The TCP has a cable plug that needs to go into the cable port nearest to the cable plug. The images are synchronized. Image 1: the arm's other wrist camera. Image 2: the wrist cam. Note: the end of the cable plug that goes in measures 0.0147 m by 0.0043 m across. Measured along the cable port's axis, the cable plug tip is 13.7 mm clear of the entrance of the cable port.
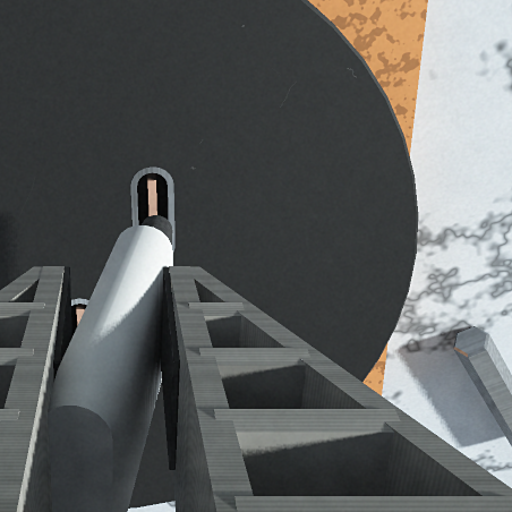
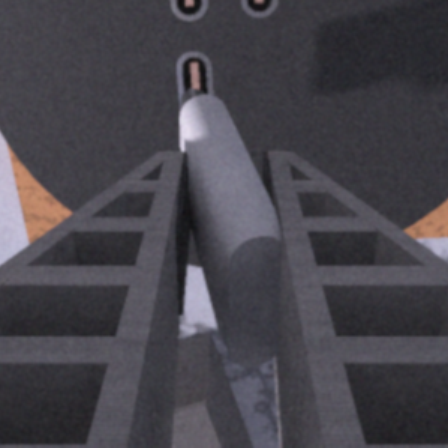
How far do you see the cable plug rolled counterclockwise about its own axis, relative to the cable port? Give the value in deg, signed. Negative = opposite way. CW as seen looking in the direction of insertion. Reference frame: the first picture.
-3
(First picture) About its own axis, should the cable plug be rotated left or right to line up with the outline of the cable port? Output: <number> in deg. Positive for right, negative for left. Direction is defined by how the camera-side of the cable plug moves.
-3
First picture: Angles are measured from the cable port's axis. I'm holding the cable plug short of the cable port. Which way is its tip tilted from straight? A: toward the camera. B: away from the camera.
B
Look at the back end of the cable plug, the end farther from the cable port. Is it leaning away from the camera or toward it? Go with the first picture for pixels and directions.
Toward it
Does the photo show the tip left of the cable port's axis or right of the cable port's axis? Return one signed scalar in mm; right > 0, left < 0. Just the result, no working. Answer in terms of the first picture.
0
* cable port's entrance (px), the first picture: (153, 216)
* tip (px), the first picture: (156, 261)
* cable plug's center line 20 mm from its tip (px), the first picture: (128, 343)
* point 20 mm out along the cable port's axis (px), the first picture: (159, 284)
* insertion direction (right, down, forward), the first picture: [0.00, -0.42, 0.91]
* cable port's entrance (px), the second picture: (196, 92)
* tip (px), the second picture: (193, 126)
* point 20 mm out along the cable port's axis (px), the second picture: (190, 145)
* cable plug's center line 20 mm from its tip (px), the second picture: (216, 191)
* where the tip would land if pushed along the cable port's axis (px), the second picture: (196, 92)
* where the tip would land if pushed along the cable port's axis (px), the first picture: (152, 216)
